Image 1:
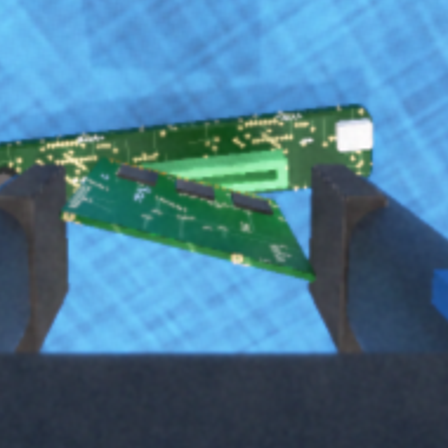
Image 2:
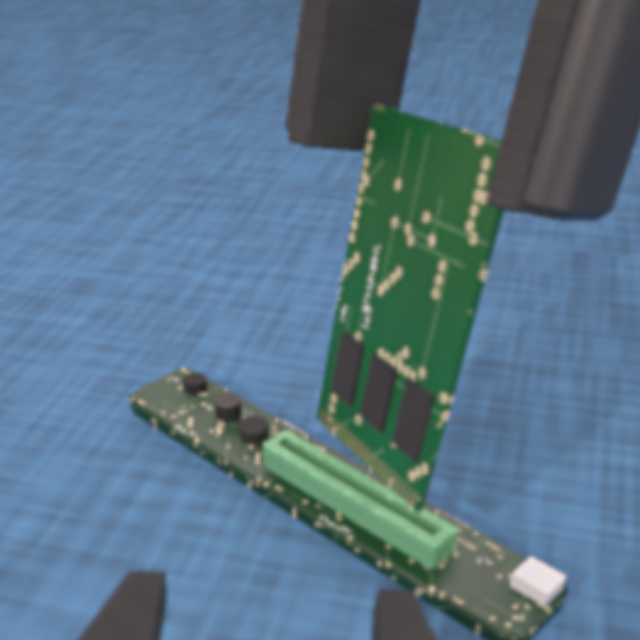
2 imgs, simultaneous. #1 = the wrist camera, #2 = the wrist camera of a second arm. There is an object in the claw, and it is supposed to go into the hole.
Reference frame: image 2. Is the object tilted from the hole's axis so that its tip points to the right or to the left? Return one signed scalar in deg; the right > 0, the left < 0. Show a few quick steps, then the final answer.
Tip at (364, 461)
50 mm back along its center line: (414, 234)
If it were straight, that would be at (372, 249)
The difference has a component of 44.0 px to the right
At about 5.23 px/mm, that's 44.0 / 5.23 = 8.4 mm
Its rear end leans asin(8.4 / 50) = 10° that way, so its tip points to the left
Answer: -10
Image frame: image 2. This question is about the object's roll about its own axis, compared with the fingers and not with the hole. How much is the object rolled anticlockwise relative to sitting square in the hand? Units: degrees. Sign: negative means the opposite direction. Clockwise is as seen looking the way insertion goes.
-14
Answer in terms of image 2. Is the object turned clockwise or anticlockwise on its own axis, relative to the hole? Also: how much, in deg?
20° clockwise
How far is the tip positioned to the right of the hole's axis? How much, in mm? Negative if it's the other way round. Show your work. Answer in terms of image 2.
Tip at (364, 461), hole at (354, 483)
Gap along the axis ≈ 4.5 mm
Pushed straight in, it lands at (364, 476)
Its miss has a component of 8.9 px to the right
Scale that way ≈ 4.33 px/mm
Offset = 8.9 / 4.33 = 2.1 mm
Answer: +2.1
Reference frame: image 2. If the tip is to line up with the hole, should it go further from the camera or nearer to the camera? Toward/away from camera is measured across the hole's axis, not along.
Nearer
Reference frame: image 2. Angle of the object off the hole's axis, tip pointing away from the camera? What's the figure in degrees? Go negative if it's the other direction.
-13
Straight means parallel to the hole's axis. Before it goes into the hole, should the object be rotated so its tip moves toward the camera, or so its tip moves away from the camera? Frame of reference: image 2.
It should be rotated so its tip moves away from the camera.
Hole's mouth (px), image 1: (188, 184)
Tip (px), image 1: (188, 181)
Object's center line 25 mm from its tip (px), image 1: (188, 199)
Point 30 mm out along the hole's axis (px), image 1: (194, 240)
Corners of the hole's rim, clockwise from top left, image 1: (98, 188), (277, 169), (278, 179), (100, 199)
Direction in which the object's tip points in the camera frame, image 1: [0.00, -0.18, 0.98]
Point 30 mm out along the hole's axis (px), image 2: (357, 370)
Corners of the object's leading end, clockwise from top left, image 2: (316, 419), (322, 419), (421, 511), (415, 511)
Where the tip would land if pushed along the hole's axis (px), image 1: (187, 173)
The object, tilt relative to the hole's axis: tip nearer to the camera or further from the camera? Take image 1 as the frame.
Further
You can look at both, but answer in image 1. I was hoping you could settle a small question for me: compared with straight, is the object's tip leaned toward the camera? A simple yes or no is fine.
No
